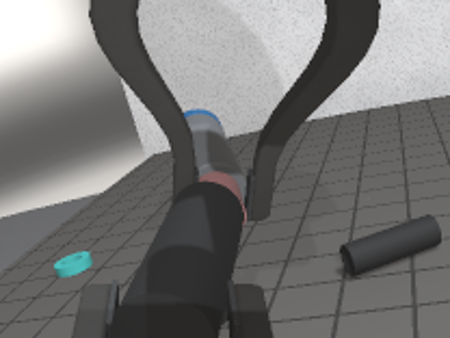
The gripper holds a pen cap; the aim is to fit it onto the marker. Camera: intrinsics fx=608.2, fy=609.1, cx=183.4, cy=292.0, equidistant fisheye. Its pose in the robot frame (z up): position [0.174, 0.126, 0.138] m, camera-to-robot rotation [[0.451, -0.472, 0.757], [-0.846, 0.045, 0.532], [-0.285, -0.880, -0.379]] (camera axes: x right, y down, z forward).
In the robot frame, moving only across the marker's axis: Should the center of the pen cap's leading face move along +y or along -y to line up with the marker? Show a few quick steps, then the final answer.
Move right ≈ 3.6 mm, along [0.49, -0.87, -0.02]
Move farther from the camera ≈ 7.7 mm, along [0.11, 0.09, -0.99]
y: 3.6 × -0.87 + 7.7 × 0.09 = -2.4 mm
So: -y

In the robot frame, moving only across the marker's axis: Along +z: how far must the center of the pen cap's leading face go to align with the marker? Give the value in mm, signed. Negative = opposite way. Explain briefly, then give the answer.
Move right ≈ 3.6 mm, along [0.49, -0.87, -0.02]
Move farther from the camera ≈ 7.7 mm, along [0.11, 0.09, -0.99]
z: 3.6 × -0.02 + 7.7 × -0.99 = -7.7 mm
So: -7.7

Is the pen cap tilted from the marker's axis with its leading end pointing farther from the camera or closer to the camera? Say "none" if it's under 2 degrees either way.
Farther

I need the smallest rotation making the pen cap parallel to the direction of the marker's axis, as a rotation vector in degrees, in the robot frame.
[1, -5, 12]

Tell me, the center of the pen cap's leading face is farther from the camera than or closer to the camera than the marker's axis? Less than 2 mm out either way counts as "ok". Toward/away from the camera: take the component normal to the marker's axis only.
Closer

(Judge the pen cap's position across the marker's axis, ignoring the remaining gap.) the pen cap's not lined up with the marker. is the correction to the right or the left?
to the right

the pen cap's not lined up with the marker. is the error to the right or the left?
to the left

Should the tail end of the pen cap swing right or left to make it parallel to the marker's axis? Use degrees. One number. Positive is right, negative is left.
+13

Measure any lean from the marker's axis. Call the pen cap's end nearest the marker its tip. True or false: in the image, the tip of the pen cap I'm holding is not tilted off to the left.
True

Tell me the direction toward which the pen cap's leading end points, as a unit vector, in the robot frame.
[0.96, 0.29, 0.06]

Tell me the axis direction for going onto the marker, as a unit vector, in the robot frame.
[0.86, 0.48, 0.14]

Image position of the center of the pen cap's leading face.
[207, 215]

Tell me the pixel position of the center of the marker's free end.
[227, 234]

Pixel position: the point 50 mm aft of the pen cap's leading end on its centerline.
[167, 325]

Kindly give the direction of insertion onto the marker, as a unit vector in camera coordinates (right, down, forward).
[-0.06, -0.51, 0.86]

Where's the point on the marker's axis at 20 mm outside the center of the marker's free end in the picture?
[238, 272]

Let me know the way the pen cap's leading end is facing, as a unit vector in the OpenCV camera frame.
[0.17, -0.49, 0.85]

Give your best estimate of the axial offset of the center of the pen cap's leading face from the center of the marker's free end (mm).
2.8 mm

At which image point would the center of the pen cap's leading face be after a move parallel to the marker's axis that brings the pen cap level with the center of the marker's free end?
[206, 211]
